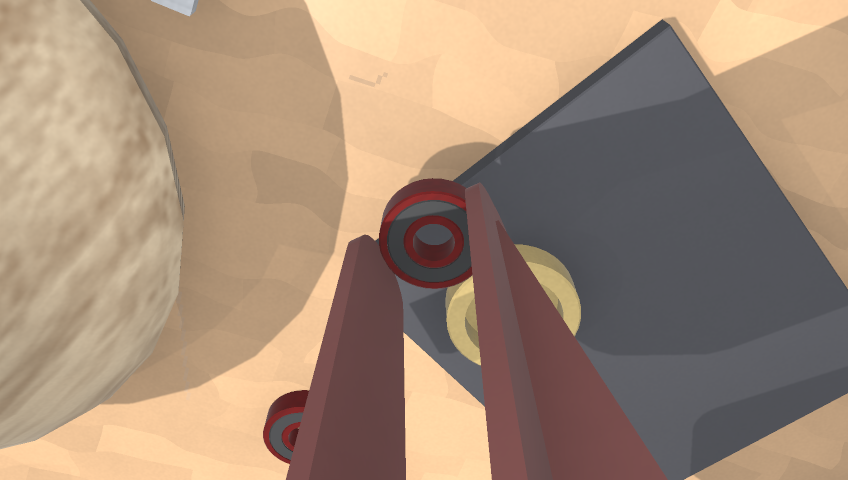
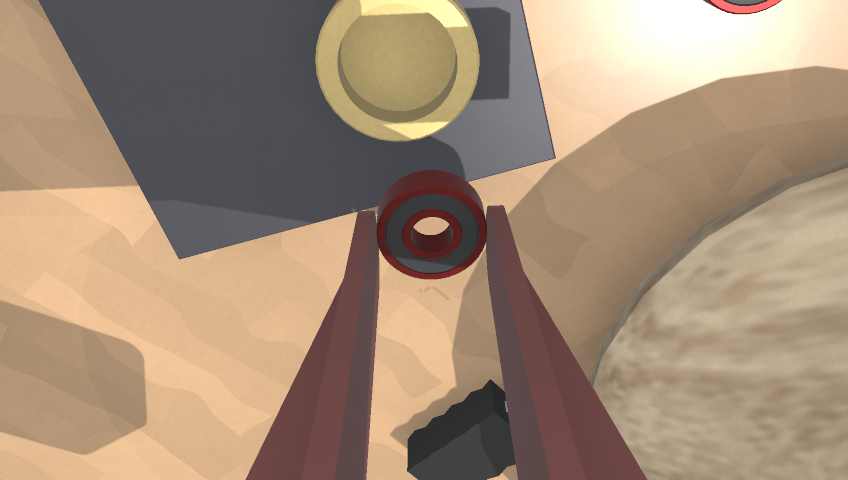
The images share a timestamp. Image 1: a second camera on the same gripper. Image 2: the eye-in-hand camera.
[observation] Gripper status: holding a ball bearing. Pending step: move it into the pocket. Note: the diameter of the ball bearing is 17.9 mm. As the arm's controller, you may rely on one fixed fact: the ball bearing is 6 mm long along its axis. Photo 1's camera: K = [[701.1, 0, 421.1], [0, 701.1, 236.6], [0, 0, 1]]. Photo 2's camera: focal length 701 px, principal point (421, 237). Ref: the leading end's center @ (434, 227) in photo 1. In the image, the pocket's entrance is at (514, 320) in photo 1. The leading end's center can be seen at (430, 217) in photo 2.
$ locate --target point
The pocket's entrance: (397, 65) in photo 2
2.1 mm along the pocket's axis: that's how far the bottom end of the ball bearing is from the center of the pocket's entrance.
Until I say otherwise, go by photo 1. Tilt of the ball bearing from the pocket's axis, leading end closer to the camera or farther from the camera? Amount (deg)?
farther, 2.2°

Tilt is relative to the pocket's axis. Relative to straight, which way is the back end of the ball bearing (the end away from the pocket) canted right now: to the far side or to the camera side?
Camera side

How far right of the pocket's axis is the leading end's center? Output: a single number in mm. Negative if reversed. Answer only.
-11.6

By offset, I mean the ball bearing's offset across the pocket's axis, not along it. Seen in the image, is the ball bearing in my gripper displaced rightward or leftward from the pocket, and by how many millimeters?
Leftward, 11.6 mm

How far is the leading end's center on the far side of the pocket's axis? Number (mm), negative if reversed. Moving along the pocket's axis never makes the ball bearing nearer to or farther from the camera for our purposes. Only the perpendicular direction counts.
-22.8

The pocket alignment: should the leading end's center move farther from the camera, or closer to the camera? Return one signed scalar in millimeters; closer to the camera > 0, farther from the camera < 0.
-22.8

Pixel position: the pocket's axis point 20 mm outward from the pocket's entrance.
(529, 394)

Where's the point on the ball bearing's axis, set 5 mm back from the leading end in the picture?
(433, 241)

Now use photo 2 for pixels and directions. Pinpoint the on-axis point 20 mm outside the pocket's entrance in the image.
(393, 109)

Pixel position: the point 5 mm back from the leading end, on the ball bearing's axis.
(431, 233)

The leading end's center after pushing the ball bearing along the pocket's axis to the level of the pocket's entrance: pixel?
(430, 212)

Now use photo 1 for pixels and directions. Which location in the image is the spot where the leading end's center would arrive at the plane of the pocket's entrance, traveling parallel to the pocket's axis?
(434, 221)

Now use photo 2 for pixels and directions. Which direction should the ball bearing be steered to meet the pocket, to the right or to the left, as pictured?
It should be steered to the left.

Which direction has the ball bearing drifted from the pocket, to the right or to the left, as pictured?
It has drifted to the right.
